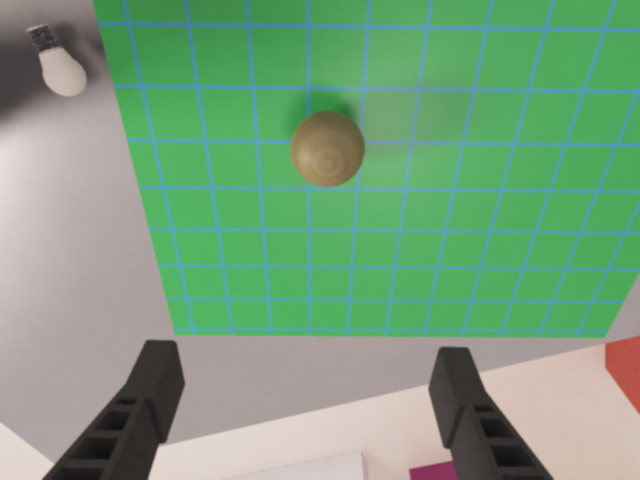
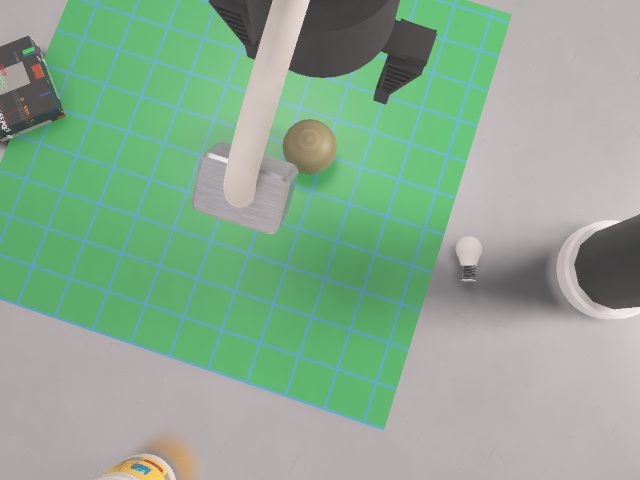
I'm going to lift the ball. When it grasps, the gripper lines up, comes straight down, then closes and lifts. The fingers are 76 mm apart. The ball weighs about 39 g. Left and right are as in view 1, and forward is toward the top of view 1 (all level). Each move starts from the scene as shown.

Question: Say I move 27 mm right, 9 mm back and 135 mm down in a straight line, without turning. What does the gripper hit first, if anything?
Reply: Nothing

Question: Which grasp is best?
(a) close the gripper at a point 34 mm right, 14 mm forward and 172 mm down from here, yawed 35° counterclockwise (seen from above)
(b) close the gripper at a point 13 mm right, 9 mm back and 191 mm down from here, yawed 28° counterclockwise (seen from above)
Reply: (b)

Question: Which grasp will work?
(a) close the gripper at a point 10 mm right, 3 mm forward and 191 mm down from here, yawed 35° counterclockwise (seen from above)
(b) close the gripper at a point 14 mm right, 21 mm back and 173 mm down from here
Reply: (a)
